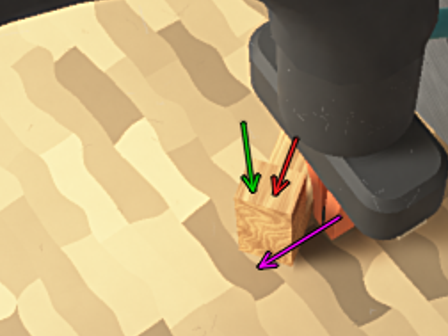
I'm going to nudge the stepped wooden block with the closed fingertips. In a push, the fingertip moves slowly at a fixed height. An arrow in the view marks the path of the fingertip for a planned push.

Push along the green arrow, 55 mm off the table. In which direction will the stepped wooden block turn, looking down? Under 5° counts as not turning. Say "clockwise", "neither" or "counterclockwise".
counterclockwise
